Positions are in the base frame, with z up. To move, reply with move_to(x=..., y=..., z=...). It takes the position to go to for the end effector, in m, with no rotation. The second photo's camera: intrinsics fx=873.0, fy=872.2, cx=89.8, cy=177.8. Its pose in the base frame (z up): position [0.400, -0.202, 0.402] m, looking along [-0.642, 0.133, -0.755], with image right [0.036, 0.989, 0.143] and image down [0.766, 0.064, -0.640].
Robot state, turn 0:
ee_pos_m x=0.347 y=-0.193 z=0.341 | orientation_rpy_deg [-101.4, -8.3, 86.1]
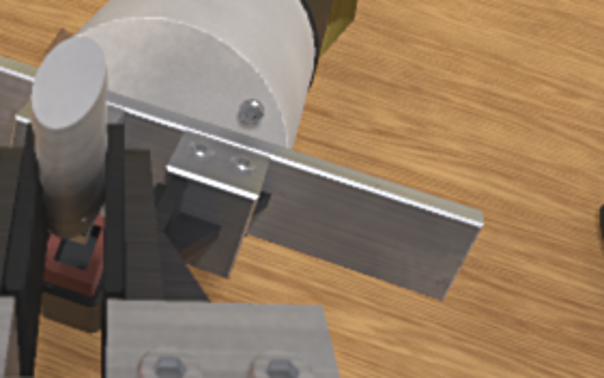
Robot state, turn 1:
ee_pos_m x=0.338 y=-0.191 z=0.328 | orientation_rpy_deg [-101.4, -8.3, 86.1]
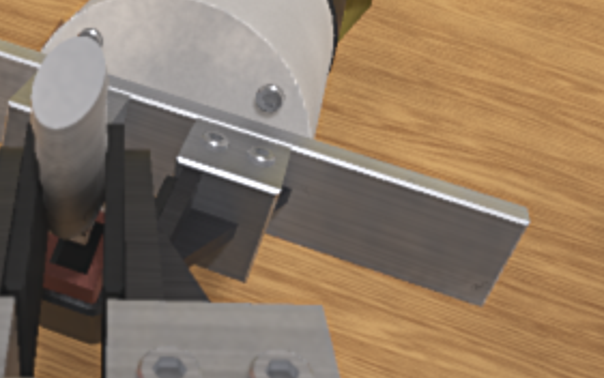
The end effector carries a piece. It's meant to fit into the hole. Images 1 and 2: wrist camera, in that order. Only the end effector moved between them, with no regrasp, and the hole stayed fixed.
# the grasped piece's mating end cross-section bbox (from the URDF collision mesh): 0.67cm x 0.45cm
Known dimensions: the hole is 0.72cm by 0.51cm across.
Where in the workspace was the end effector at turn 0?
x=0.347 y=-0.193 z=0.341
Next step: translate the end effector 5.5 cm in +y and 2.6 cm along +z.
move_to(x=0.338, y=-0.136, z=0.354)
